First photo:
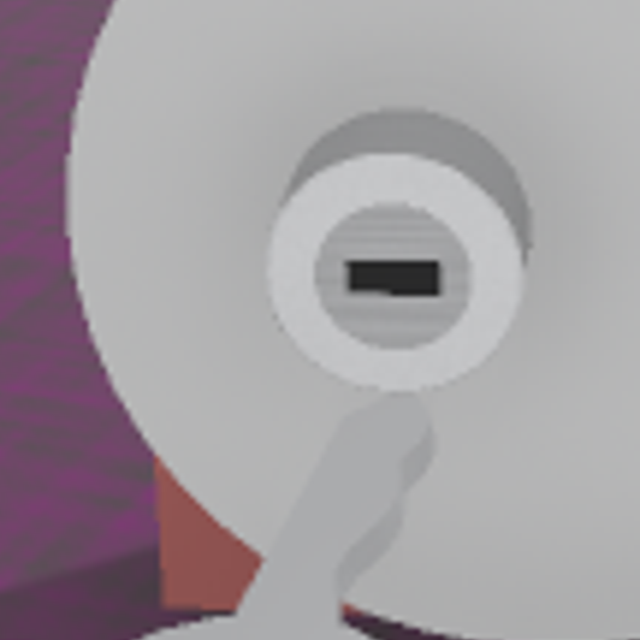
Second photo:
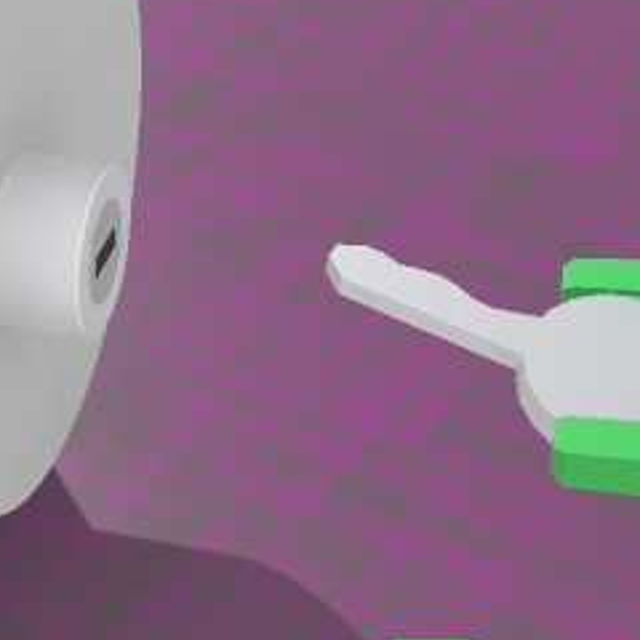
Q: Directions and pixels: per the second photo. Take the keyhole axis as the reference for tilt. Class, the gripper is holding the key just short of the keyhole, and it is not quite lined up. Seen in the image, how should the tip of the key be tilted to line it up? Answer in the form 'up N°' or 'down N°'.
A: down 15°
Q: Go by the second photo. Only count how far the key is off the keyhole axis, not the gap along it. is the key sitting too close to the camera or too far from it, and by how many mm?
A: too far from the camera, 2.5 mm
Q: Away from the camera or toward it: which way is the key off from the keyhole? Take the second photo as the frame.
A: away
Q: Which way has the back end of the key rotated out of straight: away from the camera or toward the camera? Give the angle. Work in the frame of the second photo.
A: Toward the camera, 5°
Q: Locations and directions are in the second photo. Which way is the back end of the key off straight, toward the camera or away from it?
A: Toward the camera, by 5°.
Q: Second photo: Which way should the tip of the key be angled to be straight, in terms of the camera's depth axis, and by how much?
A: Toward the camera, 5°
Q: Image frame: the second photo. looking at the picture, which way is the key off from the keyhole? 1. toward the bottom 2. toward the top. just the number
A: 2
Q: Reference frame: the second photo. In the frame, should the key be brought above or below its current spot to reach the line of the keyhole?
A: Below
